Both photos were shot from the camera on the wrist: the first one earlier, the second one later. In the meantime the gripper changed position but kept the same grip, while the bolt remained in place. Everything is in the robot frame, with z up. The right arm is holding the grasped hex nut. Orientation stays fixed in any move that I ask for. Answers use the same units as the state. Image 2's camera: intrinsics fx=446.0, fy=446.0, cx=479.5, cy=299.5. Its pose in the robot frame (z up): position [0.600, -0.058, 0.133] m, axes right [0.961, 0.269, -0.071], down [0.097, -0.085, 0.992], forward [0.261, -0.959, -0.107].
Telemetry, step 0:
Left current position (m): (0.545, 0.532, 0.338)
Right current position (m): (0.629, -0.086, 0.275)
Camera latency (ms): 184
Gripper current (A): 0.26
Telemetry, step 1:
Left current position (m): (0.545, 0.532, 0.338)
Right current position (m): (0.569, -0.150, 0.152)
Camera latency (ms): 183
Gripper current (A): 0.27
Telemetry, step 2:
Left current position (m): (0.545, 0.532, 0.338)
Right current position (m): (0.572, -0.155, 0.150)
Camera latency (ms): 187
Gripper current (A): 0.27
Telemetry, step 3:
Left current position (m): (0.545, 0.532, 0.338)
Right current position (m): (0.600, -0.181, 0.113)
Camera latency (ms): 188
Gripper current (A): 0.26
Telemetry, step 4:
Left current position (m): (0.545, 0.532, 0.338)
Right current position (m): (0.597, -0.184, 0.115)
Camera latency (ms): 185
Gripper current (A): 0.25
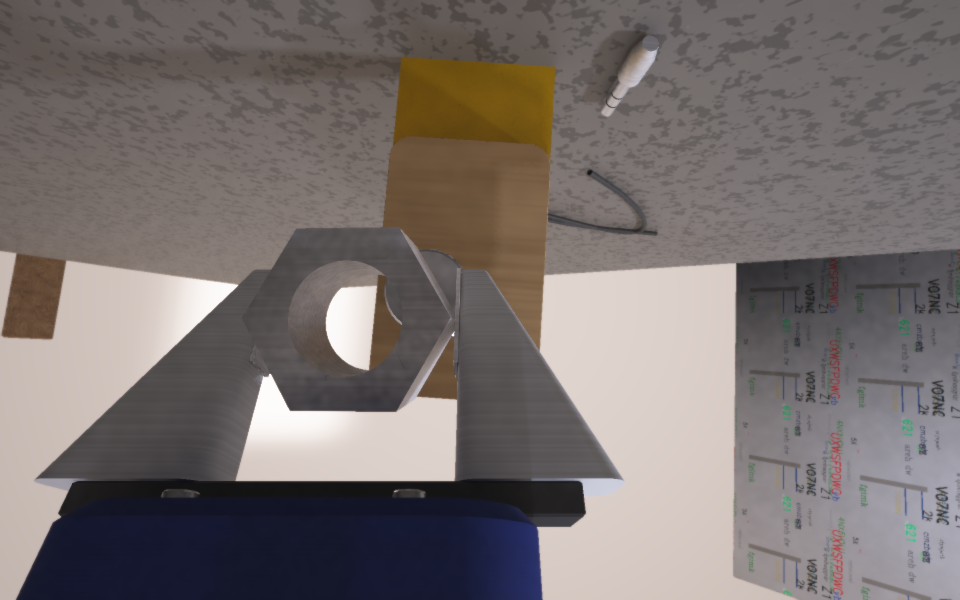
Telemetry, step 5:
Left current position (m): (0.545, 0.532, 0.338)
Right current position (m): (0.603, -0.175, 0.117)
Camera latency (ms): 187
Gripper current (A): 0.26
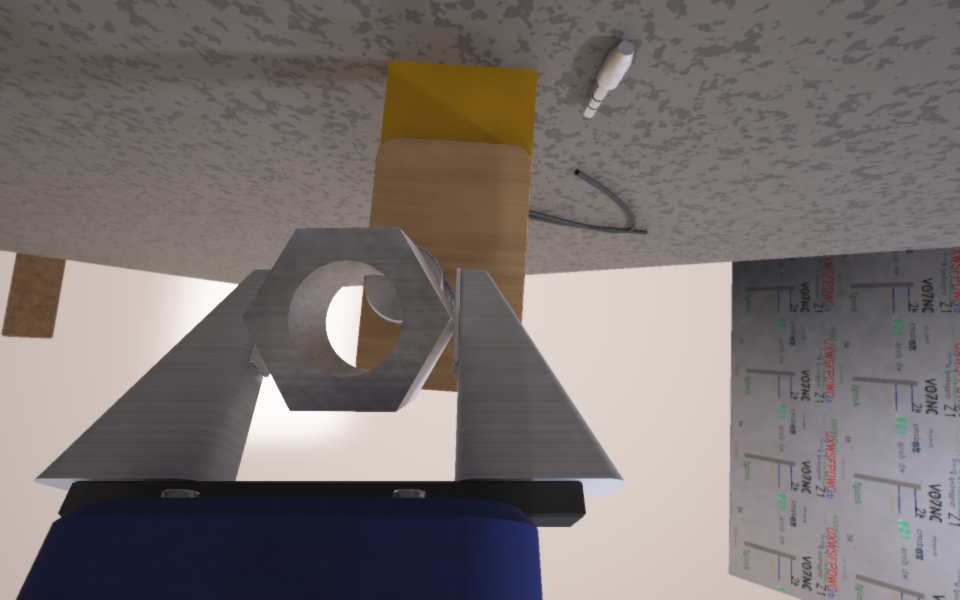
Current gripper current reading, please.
0.26 A

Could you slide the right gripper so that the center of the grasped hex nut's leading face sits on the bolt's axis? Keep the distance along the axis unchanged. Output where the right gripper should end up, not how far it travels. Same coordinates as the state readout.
(0.607, -0.174, 0.105)
